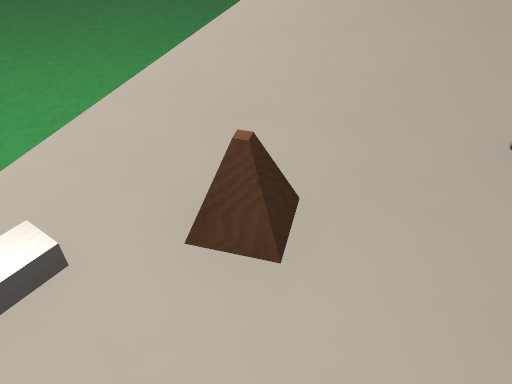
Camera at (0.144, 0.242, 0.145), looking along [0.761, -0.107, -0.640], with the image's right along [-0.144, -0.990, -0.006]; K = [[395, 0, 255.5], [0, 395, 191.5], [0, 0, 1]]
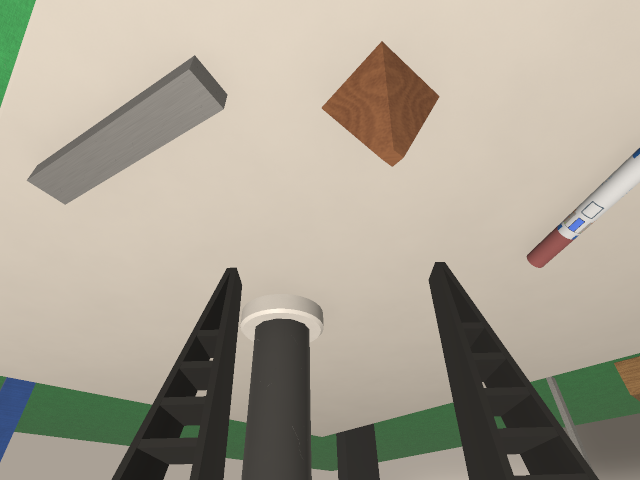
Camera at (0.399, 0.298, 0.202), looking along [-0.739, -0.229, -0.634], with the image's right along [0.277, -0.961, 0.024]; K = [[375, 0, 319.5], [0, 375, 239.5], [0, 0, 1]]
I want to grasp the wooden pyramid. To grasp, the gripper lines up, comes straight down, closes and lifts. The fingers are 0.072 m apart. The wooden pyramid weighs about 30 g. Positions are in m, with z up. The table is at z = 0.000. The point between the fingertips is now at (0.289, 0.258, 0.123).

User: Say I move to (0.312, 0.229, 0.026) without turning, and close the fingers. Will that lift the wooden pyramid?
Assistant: No

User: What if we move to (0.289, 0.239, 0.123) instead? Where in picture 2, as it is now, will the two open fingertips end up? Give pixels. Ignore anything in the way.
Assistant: (289, 283) and (475, 278)

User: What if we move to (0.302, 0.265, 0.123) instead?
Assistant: (224, 253) and (433, 247)
